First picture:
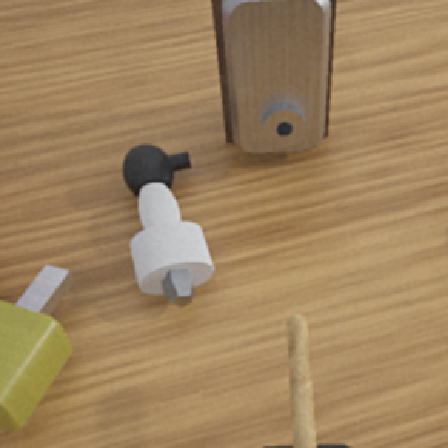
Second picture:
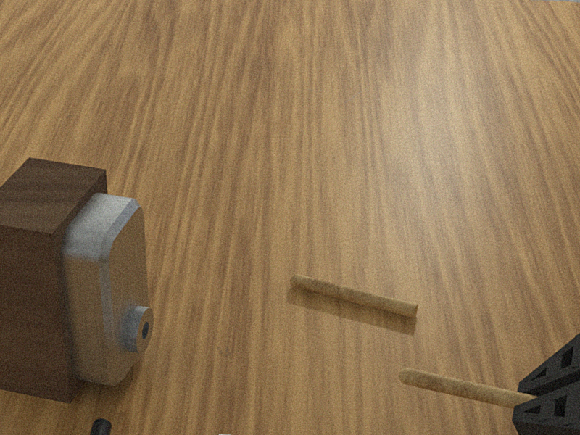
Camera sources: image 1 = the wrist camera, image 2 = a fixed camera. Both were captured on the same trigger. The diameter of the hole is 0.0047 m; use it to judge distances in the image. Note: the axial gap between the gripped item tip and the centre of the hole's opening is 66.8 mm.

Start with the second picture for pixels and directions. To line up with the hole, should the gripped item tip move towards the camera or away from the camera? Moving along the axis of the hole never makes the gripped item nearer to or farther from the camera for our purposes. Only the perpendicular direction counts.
Away
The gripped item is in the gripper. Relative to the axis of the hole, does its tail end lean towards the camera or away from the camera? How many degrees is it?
1° towards
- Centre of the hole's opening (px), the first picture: (284, 129)
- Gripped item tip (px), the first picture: (296, 315)
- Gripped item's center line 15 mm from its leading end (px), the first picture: (300, 379)
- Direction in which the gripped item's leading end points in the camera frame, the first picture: [-0.03, -0.82, 0.57]
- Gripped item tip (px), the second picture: (399, 374)
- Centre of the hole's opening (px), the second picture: (145, 330)
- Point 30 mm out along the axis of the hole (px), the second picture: (256, 351)
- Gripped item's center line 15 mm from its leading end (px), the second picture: (460, 388)
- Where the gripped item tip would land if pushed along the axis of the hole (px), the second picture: (141, 325)
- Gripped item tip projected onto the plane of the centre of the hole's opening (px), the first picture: (275, 118)
